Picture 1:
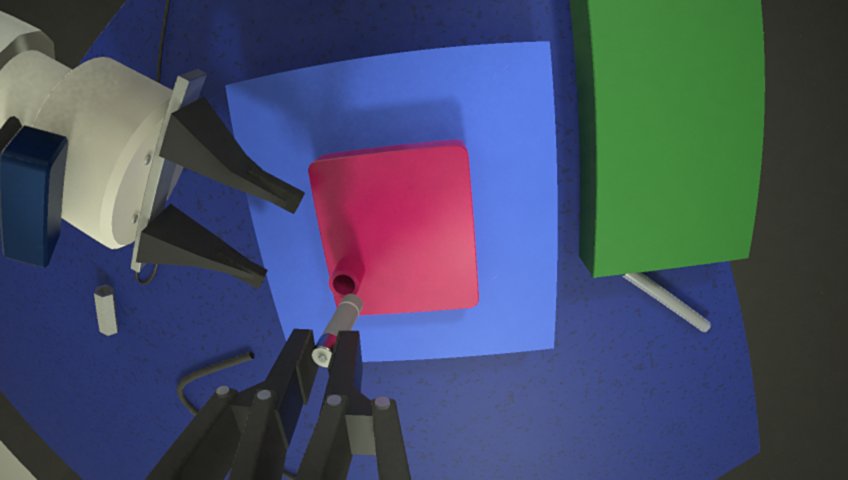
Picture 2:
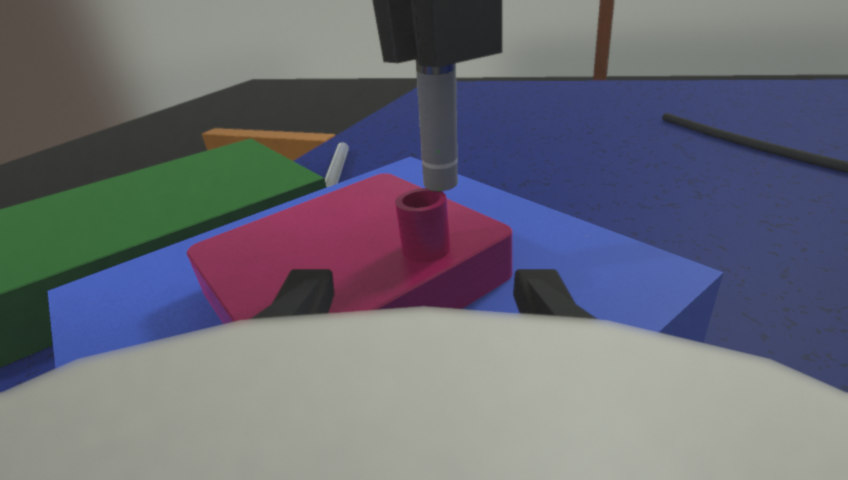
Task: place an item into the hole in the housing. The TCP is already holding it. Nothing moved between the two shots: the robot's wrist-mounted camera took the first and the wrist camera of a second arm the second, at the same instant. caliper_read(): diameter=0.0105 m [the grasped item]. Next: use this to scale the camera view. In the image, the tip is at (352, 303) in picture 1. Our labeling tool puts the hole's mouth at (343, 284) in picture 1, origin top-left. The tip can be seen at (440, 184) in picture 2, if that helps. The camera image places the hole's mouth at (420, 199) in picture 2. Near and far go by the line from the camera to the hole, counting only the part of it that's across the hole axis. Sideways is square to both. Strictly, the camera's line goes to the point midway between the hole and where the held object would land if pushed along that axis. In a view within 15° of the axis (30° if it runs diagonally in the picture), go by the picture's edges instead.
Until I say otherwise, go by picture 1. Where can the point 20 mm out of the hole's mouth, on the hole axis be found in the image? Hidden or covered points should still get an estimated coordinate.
(334, 306)
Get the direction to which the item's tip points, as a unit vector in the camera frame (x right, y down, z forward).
[0.13, -0.37, 0.92]
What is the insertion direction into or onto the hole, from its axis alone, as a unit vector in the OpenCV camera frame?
[0.05, -0.37, 0.93]
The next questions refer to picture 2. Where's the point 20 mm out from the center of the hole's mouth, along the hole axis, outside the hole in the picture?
(413, 132)
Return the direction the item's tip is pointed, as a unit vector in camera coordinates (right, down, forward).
[0.06, 0.82, 0.57]
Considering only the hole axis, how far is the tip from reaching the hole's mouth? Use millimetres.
0.5 mm
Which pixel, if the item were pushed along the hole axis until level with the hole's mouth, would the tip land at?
(440, 185)
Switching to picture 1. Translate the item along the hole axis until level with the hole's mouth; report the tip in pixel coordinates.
(352, 302)
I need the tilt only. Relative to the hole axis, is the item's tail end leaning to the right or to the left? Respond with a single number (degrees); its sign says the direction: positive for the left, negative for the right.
4
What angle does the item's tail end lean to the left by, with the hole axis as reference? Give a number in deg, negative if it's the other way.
4
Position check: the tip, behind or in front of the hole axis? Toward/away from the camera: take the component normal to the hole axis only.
behind
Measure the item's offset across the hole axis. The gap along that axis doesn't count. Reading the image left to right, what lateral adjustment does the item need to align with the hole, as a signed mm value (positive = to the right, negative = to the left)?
-7.3 mm
